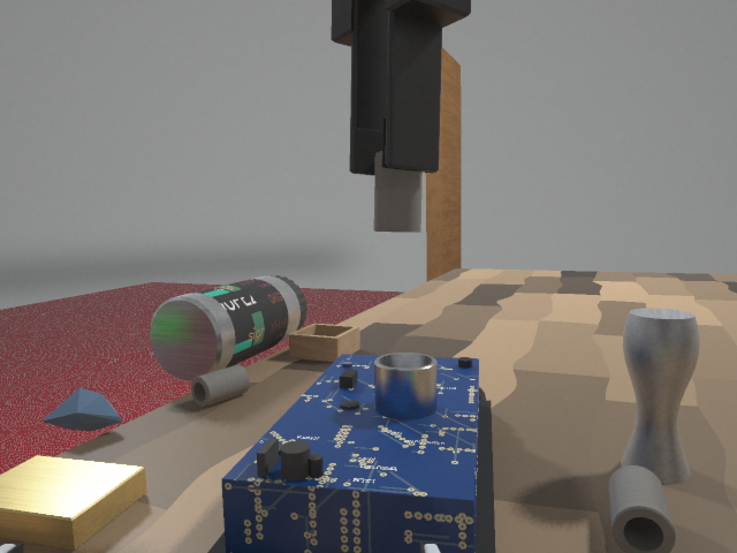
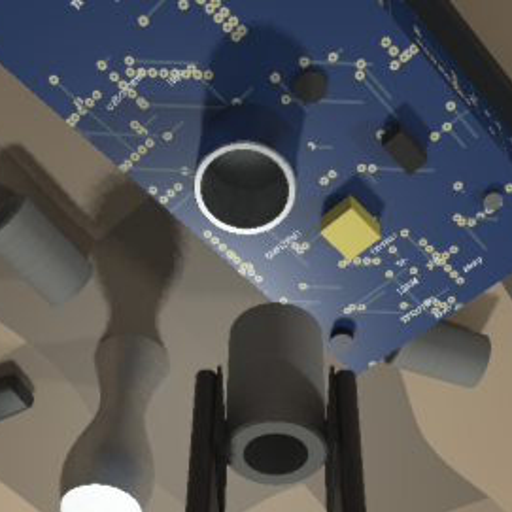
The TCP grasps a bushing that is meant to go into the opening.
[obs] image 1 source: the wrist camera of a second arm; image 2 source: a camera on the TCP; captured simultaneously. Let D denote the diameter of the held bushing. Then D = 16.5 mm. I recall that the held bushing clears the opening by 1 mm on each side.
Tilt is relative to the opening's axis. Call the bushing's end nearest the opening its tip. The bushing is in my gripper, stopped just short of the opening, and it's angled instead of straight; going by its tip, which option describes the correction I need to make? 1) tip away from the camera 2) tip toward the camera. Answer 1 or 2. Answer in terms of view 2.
1
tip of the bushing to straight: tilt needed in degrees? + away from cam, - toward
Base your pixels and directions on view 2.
+4°
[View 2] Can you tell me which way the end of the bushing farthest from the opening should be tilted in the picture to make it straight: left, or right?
Left
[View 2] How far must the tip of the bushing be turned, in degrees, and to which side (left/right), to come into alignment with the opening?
2 degrees, right
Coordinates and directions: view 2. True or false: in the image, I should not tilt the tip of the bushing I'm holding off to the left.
True
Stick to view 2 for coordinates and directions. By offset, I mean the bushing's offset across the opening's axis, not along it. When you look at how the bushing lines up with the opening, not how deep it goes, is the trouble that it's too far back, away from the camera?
Yes
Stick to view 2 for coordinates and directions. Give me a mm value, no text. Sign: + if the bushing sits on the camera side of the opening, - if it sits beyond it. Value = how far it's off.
-2.8
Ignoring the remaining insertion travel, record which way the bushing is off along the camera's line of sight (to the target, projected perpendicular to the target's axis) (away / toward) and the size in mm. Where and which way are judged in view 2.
Away, 2.8 mm
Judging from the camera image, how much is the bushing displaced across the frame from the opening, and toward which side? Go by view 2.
7.9 mm toward the right
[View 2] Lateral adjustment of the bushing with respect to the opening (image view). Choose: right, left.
Left
